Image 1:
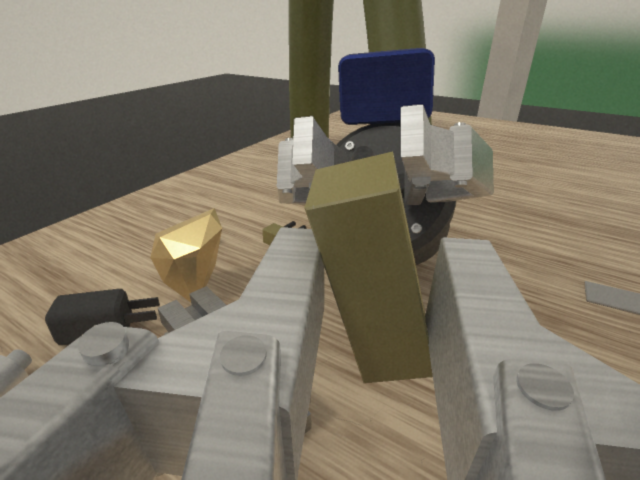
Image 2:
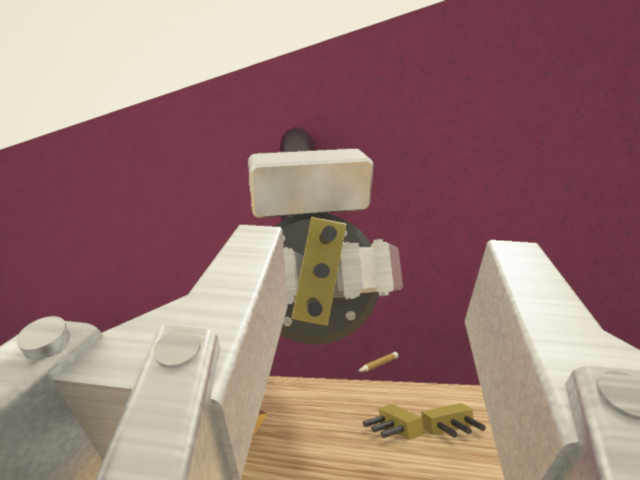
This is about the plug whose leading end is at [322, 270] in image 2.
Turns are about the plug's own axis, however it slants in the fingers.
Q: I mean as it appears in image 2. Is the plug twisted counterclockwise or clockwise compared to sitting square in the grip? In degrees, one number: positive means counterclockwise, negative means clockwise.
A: -16
